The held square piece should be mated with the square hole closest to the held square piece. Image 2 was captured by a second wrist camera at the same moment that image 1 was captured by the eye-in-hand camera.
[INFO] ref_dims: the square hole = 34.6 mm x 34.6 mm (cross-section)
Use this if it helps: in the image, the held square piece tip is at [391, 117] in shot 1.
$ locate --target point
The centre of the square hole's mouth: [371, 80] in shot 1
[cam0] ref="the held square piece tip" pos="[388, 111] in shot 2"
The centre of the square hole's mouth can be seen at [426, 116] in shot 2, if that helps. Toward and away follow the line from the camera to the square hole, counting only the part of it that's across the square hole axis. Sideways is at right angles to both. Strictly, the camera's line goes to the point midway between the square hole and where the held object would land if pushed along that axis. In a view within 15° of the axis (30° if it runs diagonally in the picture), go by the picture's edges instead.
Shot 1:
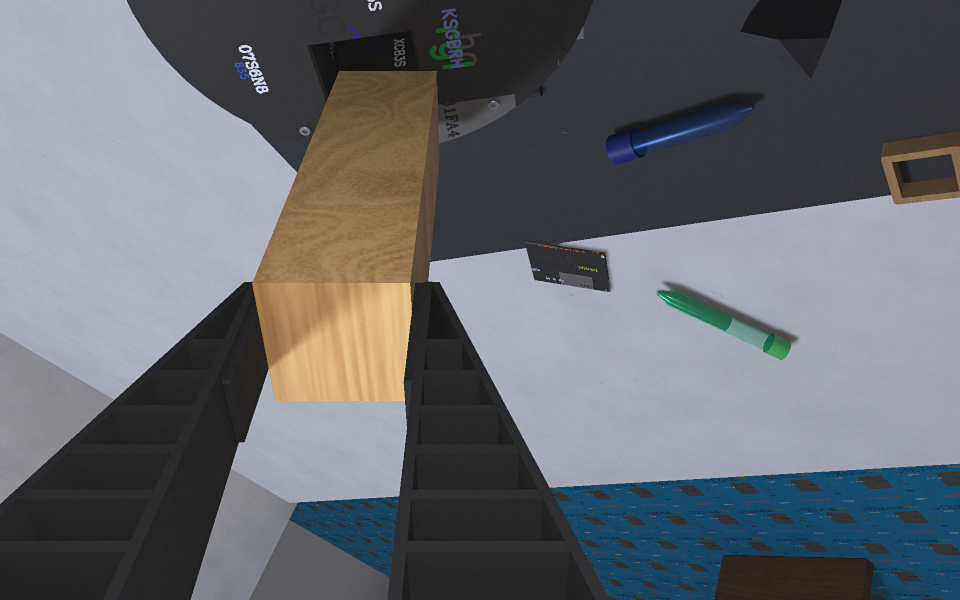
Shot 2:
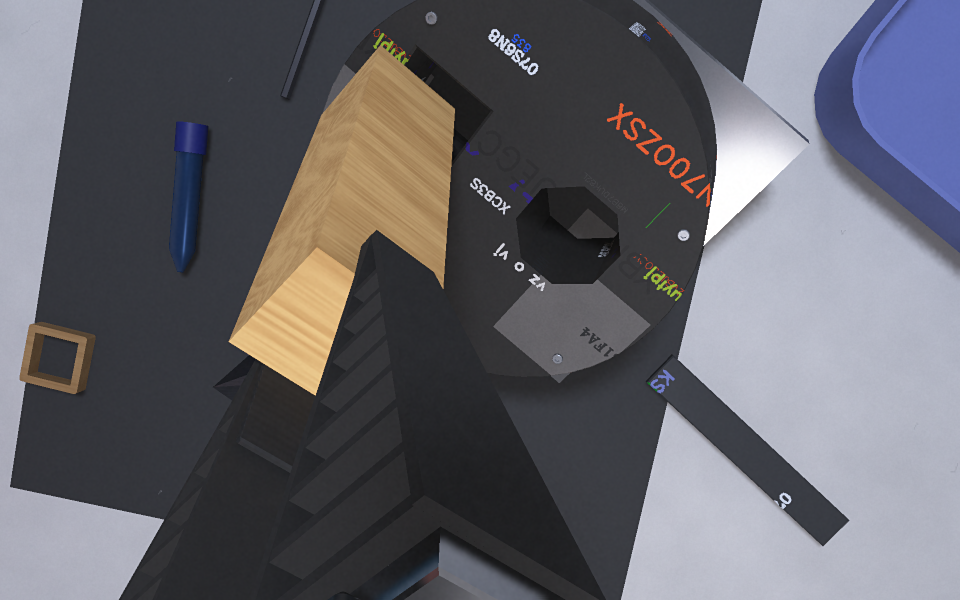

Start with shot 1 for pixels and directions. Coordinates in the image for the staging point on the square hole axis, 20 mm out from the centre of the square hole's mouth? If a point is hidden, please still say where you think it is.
[371, 118]

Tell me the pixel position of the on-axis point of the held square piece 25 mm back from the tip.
[384, 146]

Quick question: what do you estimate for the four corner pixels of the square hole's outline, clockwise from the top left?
[310, 47], [410, 32], [426, 110], [336, 123]

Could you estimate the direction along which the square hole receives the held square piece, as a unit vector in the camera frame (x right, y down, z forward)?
[-0.08, -0.81, 0.58]

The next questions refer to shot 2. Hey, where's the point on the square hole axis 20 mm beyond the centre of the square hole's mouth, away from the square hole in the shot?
[406, 129]

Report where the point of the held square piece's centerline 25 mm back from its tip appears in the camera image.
[381, 140]

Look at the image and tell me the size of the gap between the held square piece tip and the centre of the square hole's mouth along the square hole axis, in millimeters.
8.2

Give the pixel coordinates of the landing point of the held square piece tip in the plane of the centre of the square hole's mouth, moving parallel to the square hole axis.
[396, 107]

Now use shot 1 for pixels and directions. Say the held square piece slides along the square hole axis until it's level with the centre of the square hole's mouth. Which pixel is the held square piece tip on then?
[390, 102]

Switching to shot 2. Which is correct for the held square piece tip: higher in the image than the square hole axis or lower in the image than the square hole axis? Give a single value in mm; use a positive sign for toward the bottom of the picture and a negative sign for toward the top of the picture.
-8.3

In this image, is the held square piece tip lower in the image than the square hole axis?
no

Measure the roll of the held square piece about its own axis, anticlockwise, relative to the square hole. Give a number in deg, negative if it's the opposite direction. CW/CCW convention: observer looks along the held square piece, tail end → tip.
-7

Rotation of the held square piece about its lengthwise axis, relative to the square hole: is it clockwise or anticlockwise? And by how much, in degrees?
7° clockwise

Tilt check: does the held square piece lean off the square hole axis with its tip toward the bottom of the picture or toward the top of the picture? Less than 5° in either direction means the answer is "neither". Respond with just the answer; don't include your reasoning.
up

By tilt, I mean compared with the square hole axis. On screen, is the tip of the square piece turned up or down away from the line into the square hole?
up

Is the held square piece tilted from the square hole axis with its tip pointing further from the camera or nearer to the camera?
further

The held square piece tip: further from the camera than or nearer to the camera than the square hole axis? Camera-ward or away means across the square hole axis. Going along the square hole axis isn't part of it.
further

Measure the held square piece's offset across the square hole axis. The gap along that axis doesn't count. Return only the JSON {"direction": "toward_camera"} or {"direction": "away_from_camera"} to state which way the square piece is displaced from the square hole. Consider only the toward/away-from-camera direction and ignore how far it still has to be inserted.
{"direction": "away_from_camera"}

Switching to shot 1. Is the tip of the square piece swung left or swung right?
It's swung right.

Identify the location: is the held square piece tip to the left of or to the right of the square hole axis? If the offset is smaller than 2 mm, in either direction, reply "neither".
right

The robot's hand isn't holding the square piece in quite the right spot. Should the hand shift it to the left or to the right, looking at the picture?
It should shift it to the left.
